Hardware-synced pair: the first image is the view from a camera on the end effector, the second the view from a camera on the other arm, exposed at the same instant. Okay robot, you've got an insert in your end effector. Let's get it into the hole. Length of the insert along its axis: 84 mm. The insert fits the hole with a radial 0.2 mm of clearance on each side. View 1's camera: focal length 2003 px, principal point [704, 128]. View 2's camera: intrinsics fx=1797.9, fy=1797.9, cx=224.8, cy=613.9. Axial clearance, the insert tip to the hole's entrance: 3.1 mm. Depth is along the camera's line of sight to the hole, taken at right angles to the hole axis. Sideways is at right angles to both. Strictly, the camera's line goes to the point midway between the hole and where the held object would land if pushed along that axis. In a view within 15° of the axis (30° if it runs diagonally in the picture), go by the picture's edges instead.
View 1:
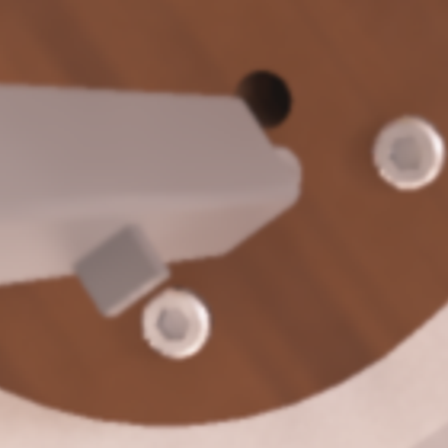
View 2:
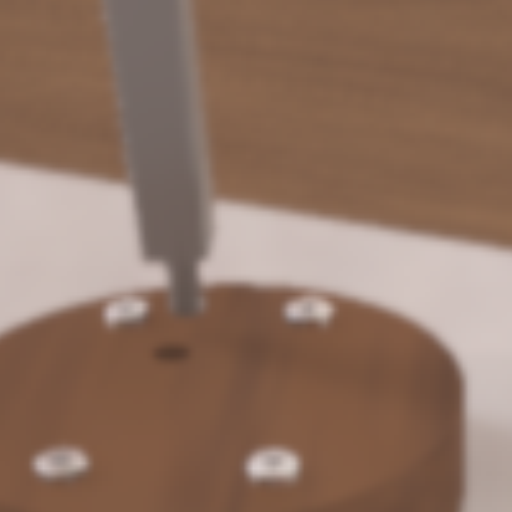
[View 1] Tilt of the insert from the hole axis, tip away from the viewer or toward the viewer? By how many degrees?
toward, 1°
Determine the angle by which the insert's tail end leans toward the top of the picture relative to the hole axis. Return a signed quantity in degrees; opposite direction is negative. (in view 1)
8
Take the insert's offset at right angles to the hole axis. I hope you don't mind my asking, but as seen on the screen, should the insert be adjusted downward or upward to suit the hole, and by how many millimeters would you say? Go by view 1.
Upward, 4.9 mm
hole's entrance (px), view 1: [262, 100]
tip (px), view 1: [275, 174]
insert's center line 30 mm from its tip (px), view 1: [50, 182]
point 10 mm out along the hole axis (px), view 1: [211, 117]
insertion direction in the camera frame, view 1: [0.11, -0.12, 0.99]
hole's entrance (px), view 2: [171, 353]
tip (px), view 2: [187, 308]
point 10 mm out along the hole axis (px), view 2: [164, 266]
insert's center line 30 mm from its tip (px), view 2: [153, 47]
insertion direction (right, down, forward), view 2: [0.06, 0.83, 0.55]
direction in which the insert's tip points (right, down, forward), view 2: [0.10, 0.75, 0.66]
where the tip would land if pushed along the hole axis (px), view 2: [189, 334]
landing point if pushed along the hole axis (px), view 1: [289, 167]
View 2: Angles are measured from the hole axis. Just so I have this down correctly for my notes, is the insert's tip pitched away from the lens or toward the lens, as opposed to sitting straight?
Away
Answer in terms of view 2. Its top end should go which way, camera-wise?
Away from the camera.
